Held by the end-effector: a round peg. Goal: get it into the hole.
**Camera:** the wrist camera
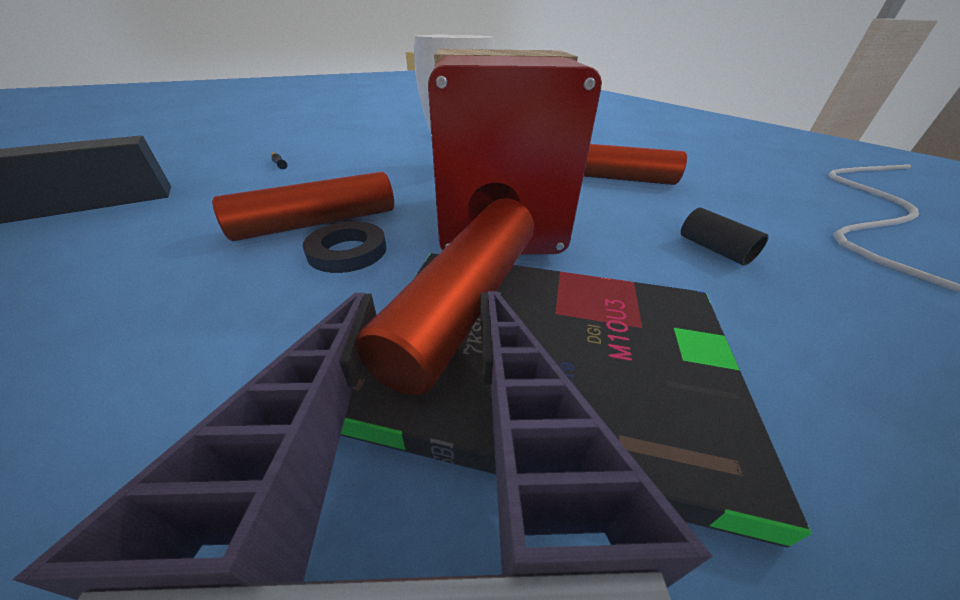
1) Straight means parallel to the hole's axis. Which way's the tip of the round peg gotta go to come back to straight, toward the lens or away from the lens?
Toward

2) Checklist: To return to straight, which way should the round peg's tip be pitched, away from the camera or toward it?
The tip should be pitched 6° toward the camera.

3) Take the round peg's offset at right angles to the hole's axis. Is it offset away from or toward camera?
Away

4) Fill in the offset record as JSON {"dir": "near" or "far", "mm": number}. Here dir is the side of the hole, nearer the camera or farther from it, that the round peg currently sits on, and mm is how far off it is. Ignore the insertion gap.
{"dir": "far", "mm": 5}

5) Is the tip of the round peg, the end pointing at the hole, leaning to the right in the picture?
Yes

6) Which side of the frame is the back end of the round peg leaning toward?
Left

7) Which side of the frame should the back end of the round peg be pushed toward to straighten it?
Right

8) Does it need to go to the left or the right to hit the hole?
left

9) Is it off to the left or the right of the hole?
right

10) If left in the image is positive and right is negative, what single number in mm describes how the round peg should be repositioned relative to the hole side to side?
+6 mm
